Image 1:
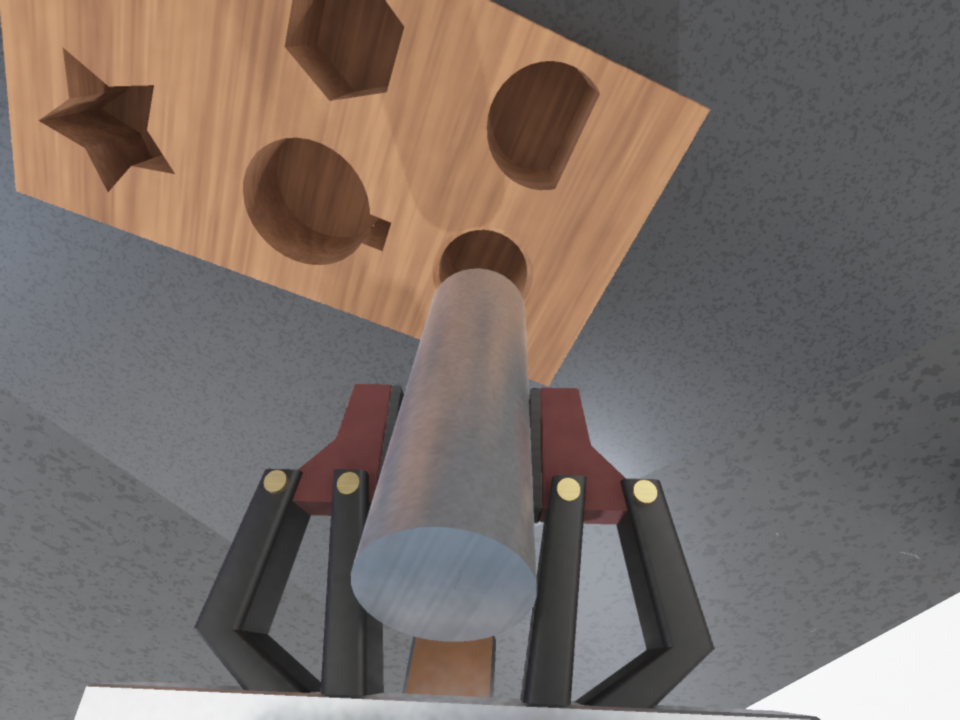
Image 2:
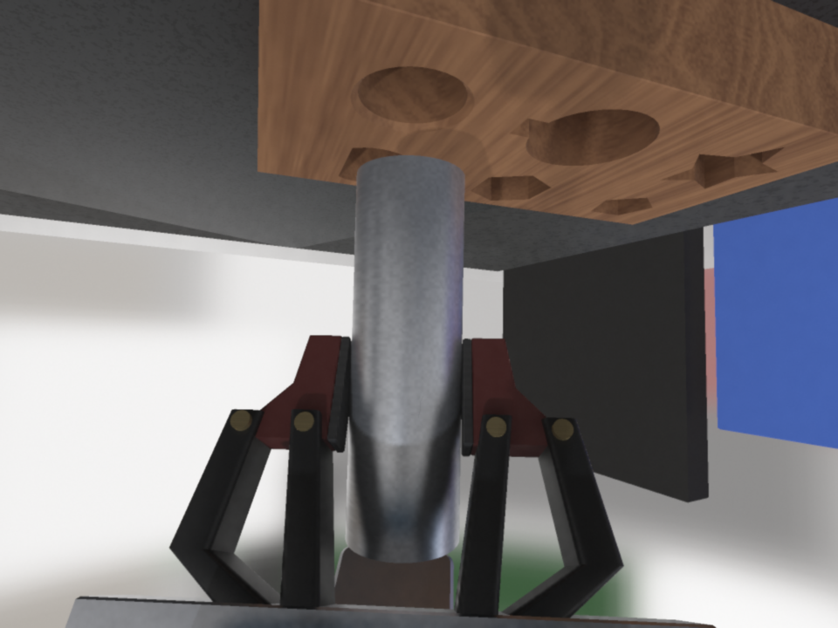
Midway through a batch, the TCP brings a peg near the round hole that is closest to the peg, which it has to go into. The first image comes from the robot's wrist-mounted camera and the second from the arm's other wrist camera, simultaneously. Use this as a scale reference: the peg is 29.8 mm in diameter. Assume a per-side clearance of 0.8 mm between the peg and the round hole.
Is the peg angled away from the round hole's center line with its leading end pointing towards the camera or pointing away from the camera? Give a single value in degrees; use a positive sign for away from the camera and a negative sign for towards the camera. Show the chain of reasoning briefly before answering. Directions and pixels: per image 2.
If it were straight, the peg would be seen about 70° from end-on
It's seen about 70° from end-on
Its tail end leans 70 - 70 = 0°
Final answer: 0

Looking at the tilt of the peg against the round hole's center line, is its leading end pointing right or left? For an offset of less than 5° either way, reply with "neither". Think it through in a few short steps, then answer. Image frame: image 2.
Leading end at (411, 177)
50 mm back along its center line: (406, 358)
If it were straight, that would be at (406, 358)
The difference has a component of 0.0 px left
At about 3.71 px/mm, that's 0.0 / 3.71 = 0.0 mm
Its tail end leans asin(0.0 / 50) = 0° that way
Final answer: neither

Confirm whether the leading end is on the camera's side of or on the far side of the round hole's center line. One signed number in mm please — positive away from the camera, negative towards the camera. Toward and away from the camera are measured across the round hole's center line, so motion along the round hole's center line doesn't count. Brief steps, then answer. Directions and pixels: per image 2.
Image 2: leading end at (411, 177), round hole at (412, 103)
Image 1: leading end at (478, 312), round hole at (482, 275)
Let g be the gap along the axis, d the offset away from image 2's camera, and s the offset to the right in image 2
s ≈ 0.0 mm
In image 2 it looks 18.6 mm out along the axis: 0.88 g + 0.48 d = 18.6
In image 1 it looks 11.8 mm out along the axis: 0.4 g - 0.92 d + 0.05 s = 11.8
Solving: g = 22.7 mm, d = -2.9 mm
Final answer: -2.9
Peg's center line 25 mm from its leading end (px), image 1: (473, 354)
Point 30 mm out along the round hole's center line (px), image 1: (477, 314)
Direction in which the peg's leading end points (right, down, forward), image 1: [0.04, -0.53, 0.84]
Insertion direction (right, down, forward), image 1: [0.04, -0.53, 0.84]
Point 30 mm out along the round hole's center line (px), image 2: (410, 206)
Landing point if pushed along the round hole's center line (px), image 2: (412, 98)
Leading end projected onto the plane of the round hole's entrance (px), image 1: (481, 283)
